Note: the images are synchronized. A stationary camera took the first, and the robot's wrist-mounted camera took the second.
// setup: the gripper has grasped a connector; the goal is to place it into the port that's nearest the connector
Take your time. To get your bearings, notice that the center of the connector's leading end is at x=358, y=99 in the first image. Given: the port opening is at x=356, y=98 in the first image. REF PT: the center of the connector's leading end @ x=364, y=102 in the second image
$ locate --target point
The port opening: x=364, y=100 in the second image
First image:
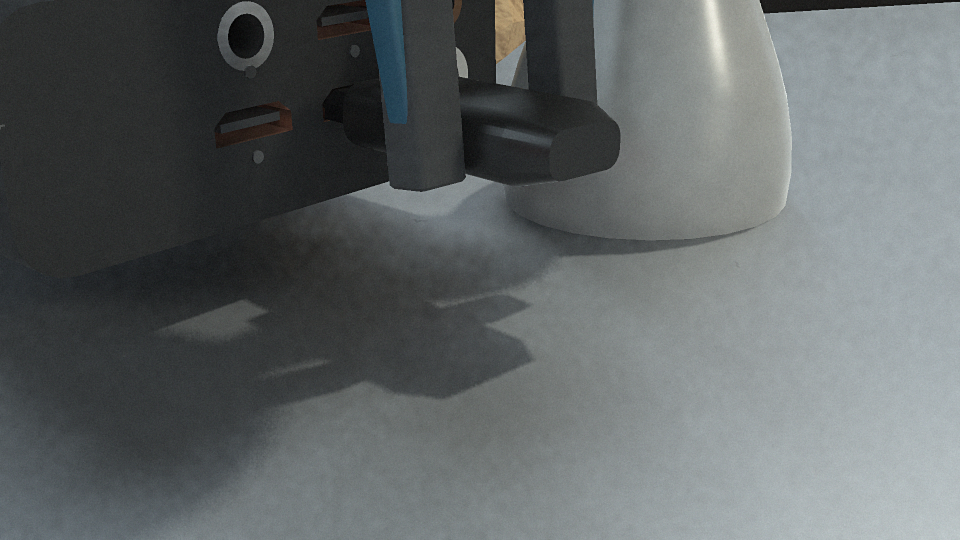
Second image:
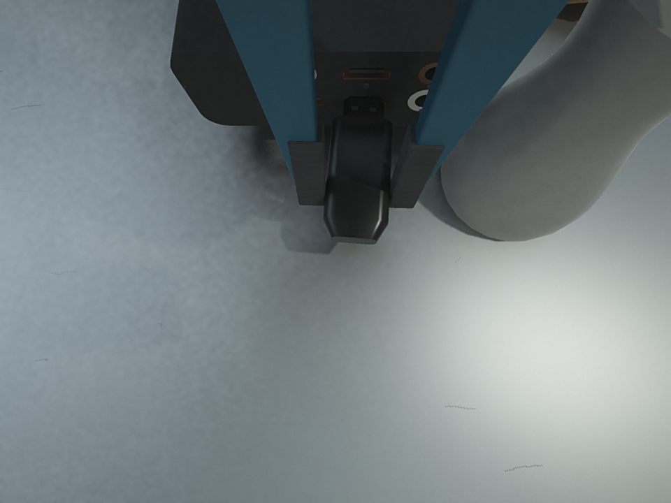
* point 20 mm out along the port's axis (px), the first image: x=442, y=116
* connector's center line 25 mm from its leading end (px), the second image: x=359, y=167
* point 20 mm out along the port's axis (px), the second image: x=364, y=153
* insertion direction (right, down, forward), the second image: [0.02, -0.98, 0.22]
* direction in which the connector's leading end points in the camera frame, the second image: [0.08, -0.97, 0.22]
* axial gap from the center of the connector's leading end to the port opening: 1 mm
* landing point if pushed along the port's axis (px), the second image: x=364, y=100
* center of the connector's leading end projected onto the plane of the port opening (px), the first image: x=355, y=99

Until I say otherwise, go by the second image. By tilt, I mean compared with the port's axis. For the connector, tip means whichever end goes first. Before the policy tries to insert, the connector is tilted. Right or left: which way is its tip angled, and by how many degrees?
Right, 3 degrees

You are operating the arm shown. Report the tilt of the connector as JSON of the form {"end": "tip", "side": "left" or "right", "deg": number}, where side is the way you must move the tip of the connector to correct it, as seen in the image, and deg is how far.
{"end": "tip", "side": "left", "deg": 3}

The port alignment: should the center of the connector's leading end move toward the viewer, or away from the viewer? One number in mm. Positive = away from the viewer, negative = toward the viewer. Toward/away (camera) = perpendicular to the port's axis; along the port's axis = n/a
0

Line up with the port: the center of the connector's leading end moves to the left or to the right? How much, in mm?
0 mm

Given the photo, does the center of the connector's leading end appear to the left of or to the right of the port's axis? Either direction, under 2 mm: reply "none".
none

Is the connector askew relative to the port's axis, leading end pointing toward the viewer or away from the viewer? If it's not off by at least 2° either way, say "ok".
ok

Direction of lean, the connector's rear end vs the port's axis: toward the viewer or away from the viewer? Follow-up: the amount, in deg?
1° toward

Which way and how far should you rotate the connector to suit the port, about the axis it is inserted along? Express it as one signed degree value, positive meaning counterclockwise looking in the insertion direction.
+2°

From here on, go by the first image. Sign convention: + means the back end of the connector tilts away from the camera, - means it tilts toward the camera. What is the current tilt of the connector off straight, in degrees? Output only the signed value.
-3

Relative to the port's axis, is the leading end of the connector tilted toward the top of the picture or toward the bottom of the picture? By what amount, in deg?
1° up
